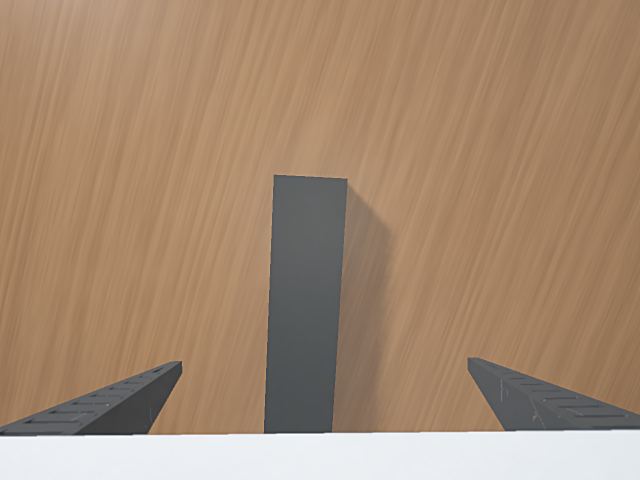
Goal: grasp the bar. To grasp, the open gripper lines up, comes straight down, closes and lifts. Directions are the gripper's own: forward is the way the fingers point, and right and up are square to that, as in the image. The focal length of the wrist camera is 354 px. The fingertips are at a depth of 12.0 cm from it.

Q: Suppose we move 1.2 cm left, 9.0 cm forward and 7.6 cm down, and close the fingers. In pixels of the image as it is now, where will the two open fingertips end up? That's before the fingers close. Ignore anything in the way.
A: (226, 416) and (383, 414)

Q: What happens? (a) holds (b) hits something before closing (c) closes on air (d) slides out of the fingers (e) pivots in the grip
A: a

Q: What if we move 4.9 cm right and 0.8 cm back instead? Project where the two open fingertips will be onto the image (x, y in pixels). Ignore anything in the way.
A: (327, 376) and (634, 373)

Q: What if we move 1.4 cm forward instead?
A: (196, 349) and (452, 346)

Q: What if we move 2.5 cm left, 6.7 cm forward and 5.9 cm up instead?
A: (178, 196) and (368, 193)

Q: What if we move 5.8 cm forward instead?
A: (228, 312) and (421, 310)

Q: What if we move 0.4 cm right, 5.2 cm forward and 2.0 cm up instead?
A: (231, 276) and (433, 273)

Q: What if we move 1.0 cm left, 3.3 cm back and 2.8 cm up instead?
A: (77, 320) and (484, 314)

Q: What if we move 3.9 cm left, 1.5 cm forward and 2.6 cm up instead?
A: (90, 283) and (349, 280)

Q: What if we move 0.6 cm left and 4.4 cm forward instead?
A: (205, 322) and (414, 319)
